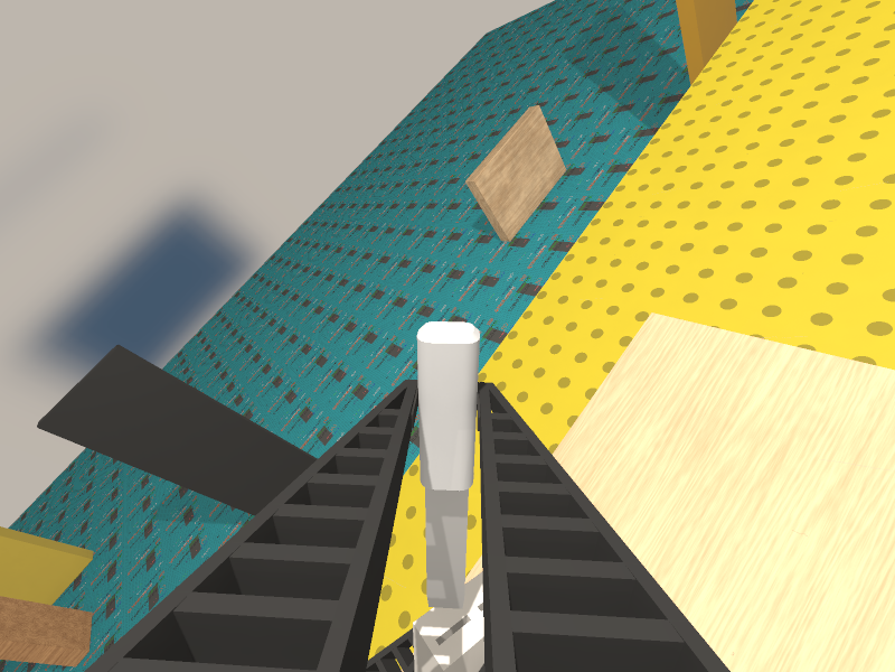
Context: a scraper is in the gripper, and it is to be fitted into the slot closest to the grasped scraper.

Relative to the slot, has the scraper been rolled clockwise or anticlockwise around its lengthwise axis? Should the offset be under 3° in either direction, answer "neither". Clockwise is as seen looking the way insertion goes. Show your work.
Across its tip, its midline runs from (428, 606) to (462, 608)
Matched to the slot, that would run from (431, 617) to (458, 597)
So it's rolled about 40° clockwise
Answer: clockwise

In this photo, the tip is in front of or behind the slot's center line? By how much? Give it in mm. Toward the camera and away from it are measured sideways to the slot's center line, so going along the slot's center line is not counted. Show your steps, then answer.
Tip at (445, 607), slot at (453, 629)
Gap along the axis ≈ 11.0 mm
Pushed straight in, it lands at (445, 622)
Its miss has a component of 6.7 px away from the viewer
Scale that way ≈ 2.3 px/mm
Offset = 6.7 / 2.3 = 2.9 mm
Answer: behind, 2.9 mm

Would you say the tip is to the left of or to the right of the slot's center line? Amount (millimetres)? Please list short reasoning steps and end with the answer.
Tip at (445, 607), slot at (453, 629)
Gap along the axis ≈ 11.0 mm
Pushed straight in, it lands at (445, 622)
Its miss has a component of 8.3 px to the left
Scale that way ≈ 2.19 px/mm
Offset = 8.3 / 2.19 = 3.8 mm
Answer: left, 3.8 mm

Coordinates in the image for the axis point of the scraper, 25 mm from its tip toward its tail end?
(446, 569)

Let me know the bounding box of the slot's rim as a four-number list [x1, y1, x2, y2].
[435, 614, 471, 645]

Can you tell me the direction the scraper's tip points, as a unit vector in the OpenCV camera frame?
[-0.01, 0.91, 0.41]

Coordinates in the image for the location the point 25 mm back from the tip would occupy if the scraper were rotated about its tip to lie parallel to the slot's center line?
(446, 569)
